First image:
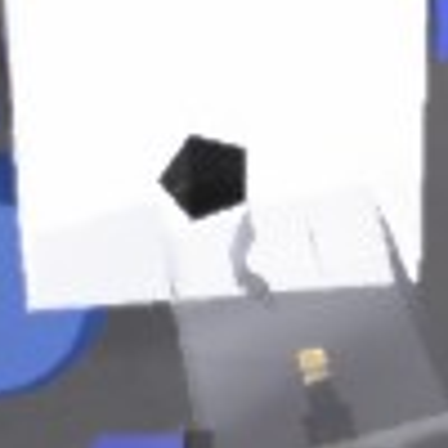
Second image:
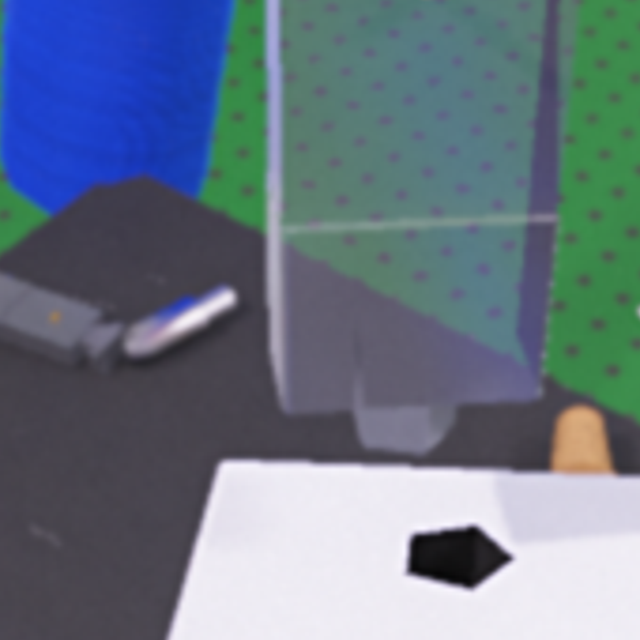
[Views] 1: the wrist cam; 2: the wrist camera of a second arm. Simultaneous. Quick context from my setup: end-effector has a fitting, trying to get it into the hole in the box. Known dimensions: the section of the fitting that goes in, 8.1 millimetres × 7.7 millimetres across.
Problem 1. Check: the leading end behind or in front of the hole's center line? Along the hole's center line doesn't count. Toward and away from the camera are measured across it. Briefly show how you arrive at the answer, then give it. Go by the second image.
The second image: leading end at (401, 427), hole at (455, 555)
The first image: leading end at (271, 237), hole at (206, 177)
Let g be the gap along the axis, d the offset away from the second image's camera, and s the offset to the right in the second image
s ≈ -4.4 mm
In the second image it looks 9.9 mm out along the axis: 0.8 g + 0.59 d + 0.01 s = 9.9
In the first image it looks 7.1 mm out along the axis: 0.39 g + 0.9 d - 0.21 s = 7.1
Solving: g = 10.8 mm, d = 2.2 mm
So: Behind
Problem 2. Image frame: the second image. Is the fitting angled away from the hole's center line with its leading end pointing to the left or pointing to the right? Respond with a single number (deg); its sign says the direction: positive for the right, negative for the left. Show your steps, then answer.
Leading end at (401, 427)
30 mm back along its center line: (417, 45)
If it were straight, that would be at (399, 41)
The difference has a component of 17.8 px to the right
At about 15.13 px/mm, that's 17.8 / 15.13 = 1.2 mm
Its rear end leans asin(1.2 / 30) = 2° that way, so its leading end points to the left
So: -2
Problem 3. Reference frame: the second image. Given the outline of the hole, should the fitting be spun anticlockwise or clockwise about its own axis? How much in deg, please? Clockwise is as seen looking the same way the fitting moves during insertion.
Clockwise, 13°
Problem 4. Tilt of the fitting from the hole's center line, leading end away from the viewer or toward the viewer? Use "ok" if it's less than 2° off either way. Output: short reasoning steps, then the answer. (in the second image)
If it were straight, the fitting would be seen about 58° from end-on
It's seen about 57° from end-on
Its rear end leans 58 - 57 = 1° toward the viewer, so its leading end points away from the viewer
So: ok
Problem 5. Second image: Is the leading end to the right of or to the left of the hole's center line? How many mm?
Left, 4.4 mm
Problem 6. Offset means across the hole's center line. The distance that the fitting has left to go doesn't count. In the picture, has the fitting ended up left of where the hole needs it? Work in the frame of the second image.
Yes
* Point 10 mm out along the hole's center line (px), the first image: (220, 217)
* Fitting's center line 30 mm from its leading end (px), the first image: (316, 381)
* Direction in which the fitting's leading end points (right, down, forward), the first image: [-0.14, -0.43, 0.89]
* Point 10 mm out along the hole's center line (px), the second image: (458, 450)
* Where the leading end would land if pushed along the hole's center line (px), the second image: (401, 539)
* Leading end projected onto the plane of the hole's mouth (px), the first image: (253, 193)
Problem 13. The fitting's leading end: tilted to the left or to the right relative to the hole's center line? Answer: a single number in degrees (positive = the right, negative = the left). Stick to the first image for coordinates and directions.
+2
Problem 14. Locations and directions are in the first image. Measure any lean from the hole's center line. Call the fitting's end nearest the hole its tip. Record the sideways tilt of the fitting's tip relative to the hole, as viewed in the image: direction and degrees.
Right, 2°
